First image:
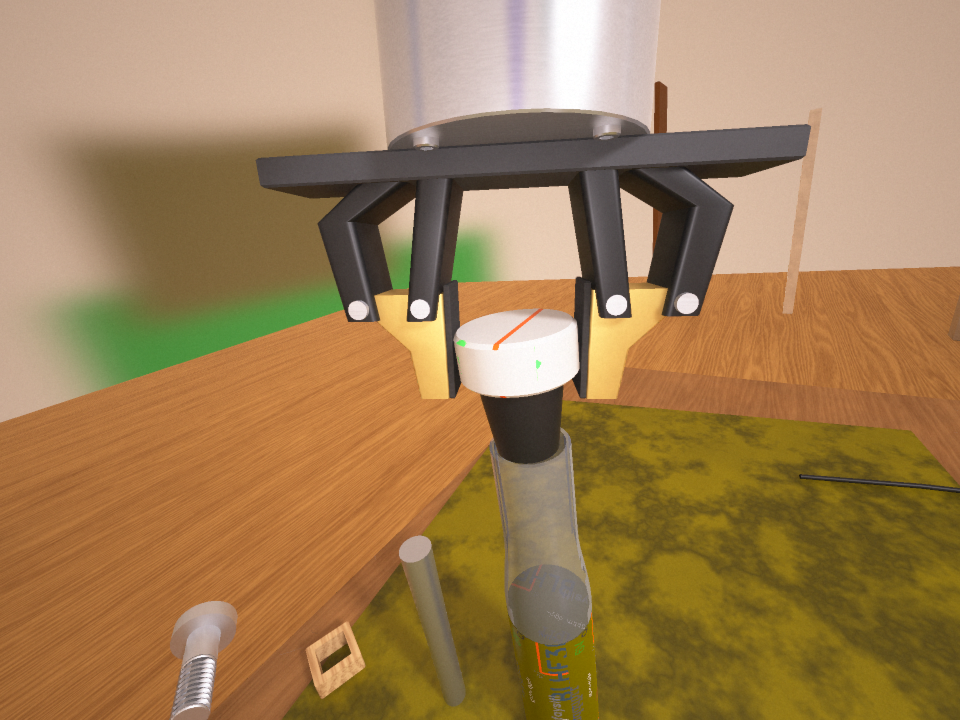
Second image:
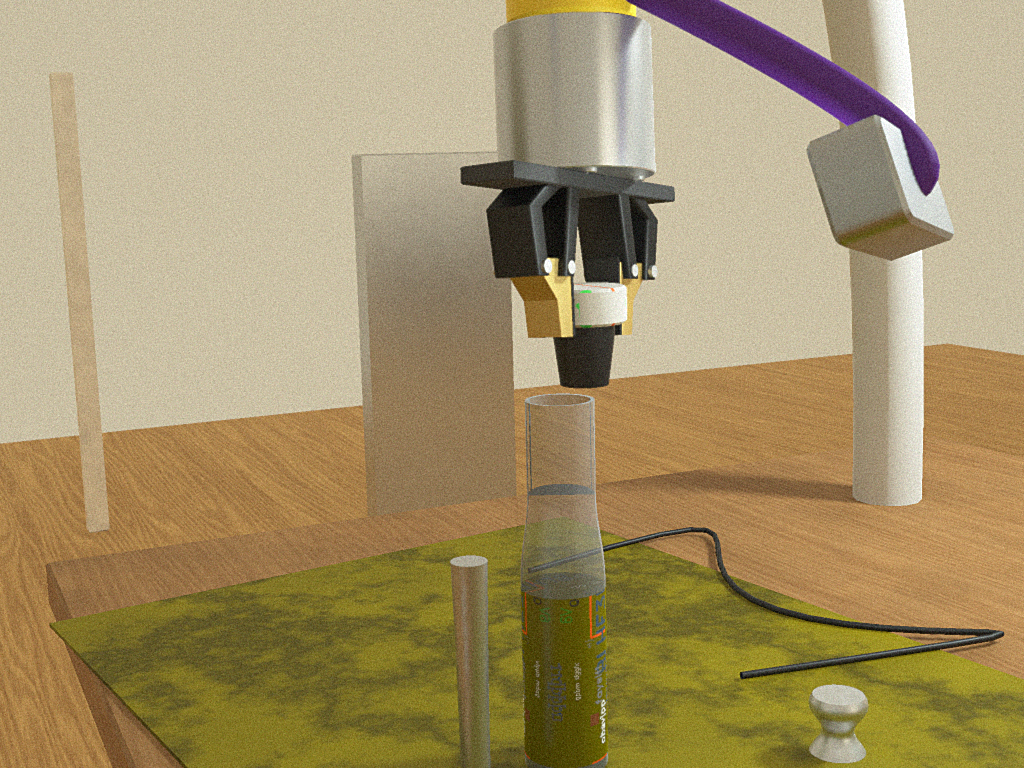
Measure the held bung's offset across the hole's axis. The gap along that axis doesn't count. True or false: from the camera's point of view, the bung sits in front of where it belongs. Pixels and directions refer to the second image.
True
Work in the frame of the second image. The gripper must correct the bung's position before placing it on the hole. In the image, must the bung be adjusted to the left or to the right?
To the left
